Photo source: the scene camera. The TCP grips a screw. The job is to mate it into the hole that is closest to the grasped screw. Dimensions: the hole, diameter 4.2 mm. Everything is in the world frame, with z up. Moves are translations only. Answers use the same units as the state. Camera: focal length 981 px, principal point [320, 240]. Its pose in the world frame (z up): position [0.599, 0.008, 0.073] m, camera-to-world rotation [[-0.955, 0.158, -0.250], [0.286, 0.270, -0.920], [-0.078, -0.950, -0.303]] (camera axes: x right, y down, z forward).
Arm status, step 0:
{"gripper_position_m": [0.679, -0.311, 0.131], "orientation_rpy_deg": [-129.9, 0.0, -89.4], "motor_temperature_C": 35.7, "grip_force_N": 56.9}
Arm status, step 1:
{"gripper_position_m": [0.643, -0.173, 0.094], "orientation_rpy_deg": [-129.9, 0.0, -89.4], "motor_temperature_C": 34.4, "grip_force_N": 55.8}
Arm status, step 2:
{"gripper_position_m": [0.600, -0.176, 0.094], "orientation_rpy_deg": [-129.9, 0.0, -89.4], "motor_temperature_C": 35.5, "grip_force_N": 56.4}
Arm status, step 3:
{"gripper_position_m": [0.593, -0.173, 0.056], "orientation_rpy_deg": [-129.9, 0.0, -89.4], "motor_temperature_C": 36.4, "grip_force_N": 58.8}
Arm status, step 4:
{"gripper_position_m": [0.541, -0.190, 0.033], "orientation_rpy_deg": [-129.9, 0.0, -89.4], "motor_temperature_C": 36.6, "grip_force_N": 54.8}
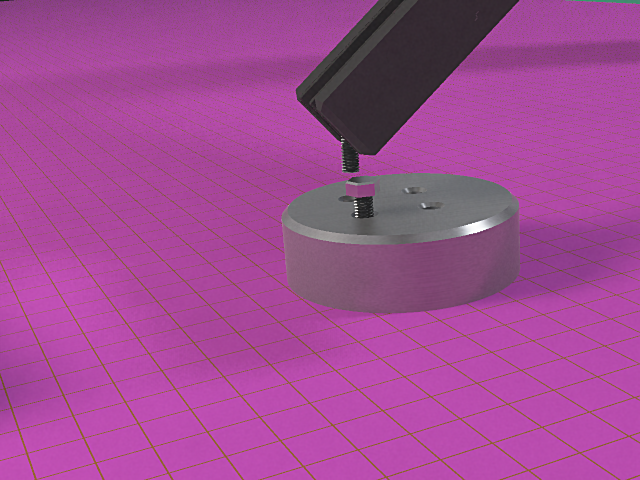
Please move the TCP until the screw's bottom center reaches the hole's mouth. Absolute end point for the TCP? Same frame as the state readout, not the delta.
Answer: [0.540, -0.194, 0.026]
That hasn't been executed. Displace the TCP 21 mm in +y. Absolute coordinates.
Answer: [0.541, -0.169, 0.033]
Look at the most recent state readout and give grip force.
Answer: 54.8 N
